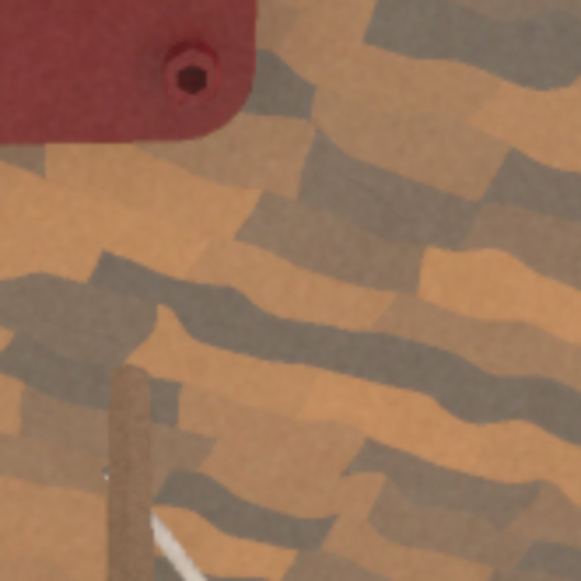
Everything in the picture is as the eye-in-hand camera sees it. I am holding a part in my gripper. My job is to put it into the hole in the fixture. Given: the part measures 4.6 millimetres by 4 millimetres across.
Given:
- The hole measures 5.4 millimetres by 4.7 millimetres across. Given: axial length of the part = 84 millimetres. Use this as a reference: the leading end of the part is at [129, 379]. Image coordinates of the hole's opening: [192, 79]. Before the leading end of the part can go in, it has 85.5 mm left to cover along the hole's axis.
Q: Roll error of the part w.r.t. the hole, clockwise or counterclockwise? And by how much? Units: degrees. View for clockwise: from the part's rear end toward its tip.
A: Unclear from this view: probably between 26° clockwise and 4° counterclockwise. I'd look again from closer, or from another side.
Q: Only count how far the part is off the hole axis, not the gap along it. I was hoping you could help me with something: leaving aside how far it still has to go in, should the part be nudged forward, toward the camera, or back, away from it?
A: back
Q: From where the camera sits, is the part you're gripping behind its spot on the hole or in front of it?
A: In front
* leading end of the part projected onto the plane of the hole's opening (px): [128, 72]
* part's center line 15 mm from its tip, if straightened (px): [129, 470]
